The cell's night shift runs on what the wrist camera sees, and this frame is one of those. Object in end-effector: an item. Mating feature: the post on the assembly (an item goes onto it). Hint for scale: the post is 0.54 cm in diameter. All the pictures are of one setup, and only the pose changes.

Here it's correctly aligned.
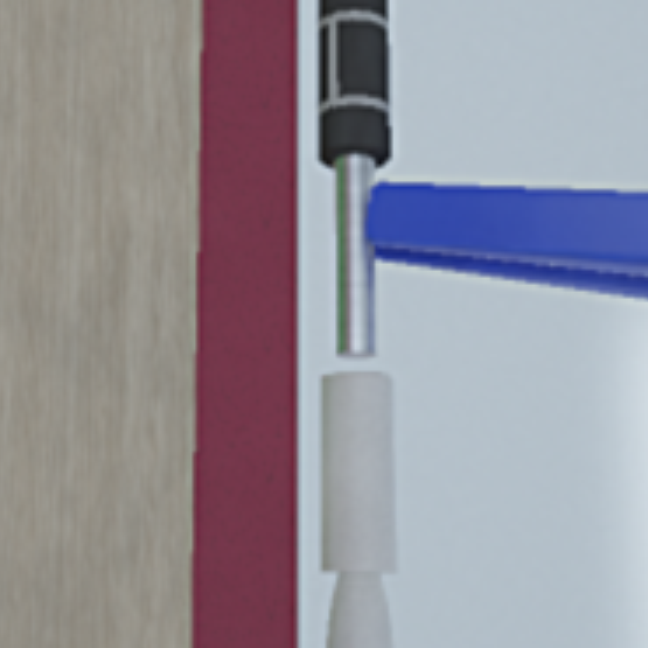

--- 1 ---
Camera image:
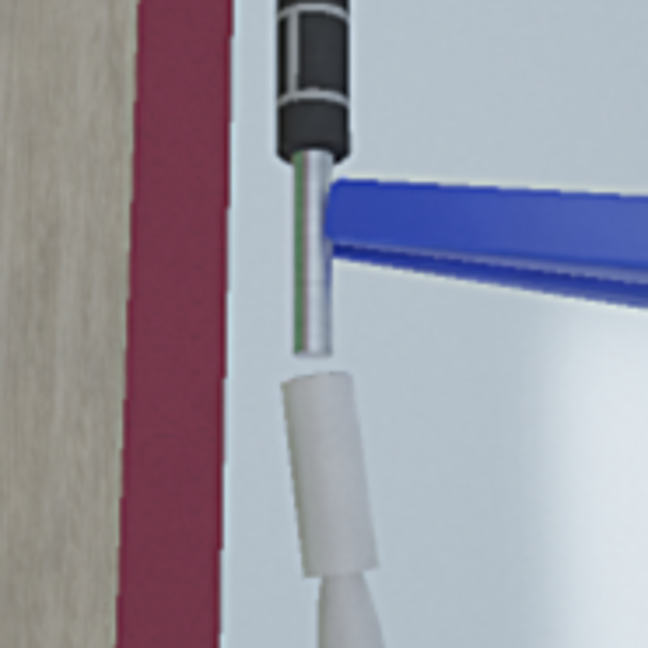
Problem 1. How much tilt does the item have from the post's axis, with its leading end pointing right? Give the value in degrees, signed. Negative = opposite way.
-7

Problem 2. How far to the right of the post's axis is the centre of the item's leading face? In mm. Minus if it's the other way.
1

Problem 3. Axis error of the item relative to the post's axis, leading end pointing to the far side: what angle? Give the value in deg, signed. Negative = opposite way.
-1

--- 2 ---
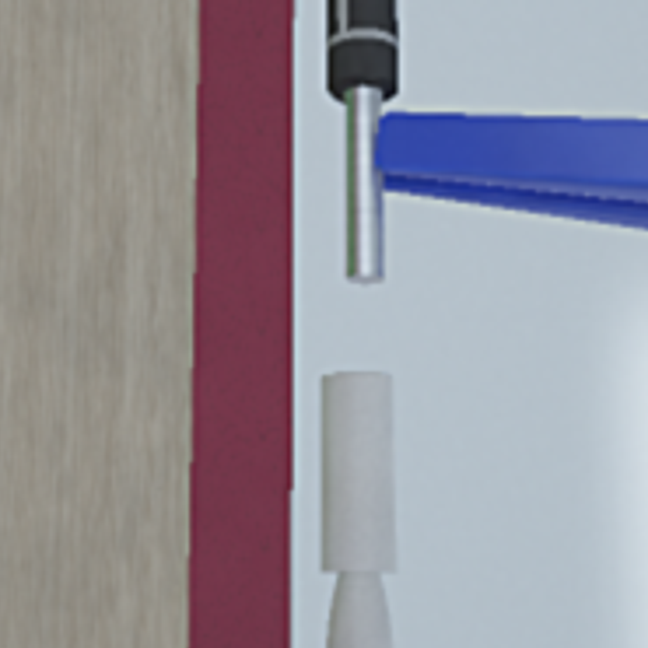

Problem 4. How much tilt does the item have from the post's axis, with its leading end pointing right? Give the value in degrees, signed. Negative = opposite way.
0

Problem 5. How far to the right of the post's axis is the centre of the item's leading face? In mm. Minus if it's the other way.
-1

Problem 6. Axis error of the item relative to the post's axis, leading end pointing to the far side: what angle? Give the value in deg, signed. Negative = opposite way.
0

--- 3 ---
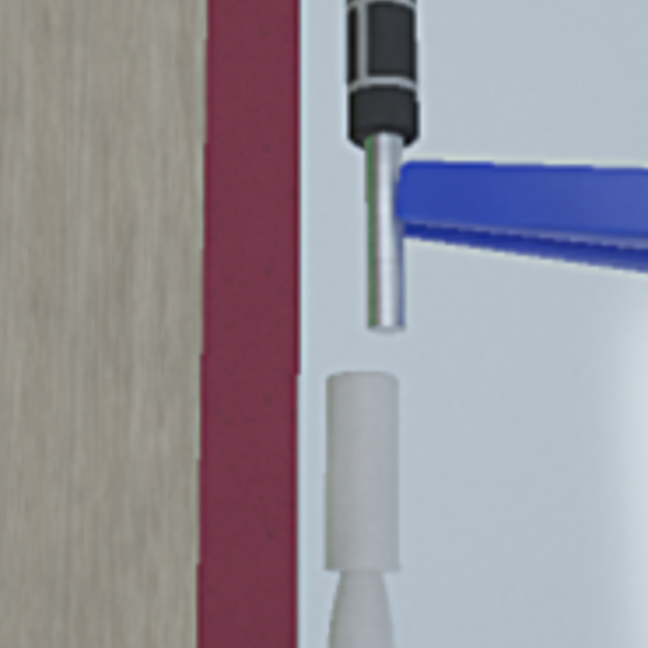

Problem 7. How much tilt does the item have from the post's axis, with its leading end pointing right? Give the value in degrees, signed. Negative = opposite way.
1

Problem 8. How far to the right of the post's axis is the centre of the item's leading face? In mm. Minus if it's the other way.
-3

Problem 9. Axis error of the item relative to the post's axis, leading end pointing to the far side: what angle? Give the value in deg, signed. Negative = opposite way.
2

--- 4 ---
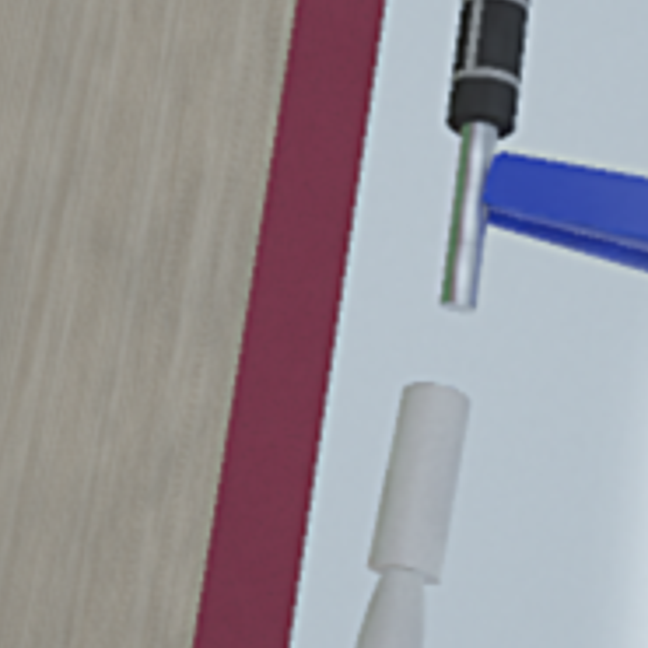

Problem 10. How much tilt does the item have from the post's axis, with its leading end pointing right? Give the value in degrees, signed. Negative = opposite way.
3

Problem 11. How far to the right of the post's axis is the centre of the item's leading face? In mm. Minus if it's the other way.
-1

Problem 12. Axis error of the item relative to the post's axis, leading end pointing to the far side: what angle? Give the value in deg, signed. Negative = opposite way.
12
